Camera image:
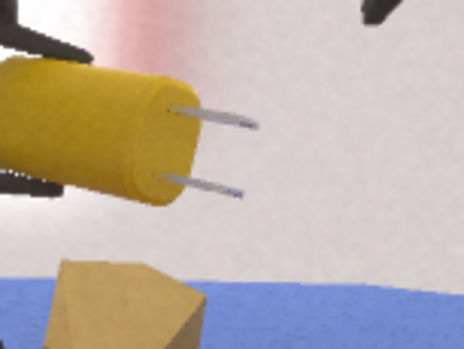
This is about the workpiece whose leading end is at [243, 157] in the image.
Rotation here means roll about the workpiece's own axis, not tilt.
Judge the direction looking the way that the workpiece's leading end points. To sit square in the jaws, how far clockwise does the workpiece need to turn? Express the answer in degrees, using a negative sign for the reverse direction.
0
